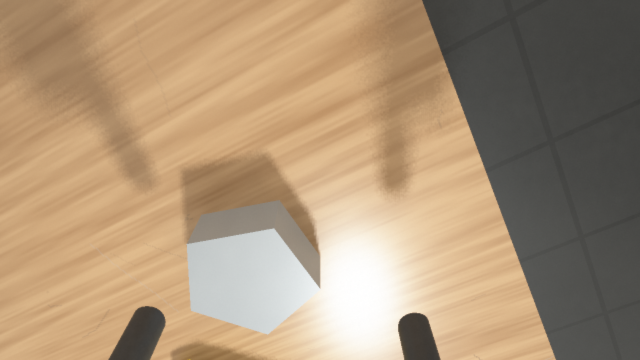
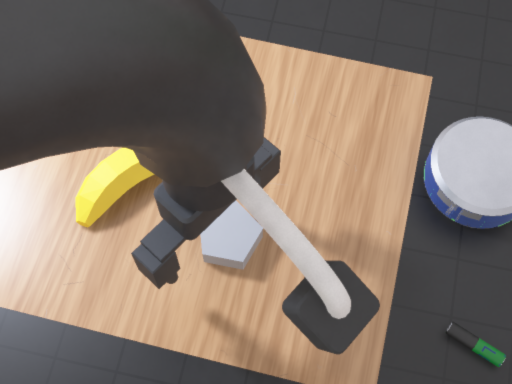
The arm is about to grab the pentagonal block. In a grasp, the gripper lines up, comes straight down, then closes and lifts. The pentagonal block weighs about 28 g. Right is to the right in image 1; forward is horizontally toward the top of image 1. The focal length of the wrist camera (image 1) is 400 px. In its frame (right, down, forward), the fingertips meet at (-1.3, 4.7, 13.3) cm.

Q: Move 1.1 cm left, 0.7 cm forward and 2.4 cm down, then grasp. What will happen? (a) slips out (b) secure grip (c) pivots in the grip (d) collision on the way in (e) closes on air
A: b

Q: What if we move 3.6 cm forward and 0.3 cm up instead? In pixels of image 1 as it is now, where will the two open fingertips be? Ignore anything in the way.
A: (139, 234) and (410, 241)

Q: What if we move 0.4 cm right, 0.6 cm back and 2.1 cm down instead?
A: (197, 287) and (396, 291)

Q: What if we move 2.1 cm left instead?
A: (103, 317) and (335, 322)

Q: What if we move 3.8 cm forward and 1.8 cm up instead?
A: (113, 262) and (423, 270)
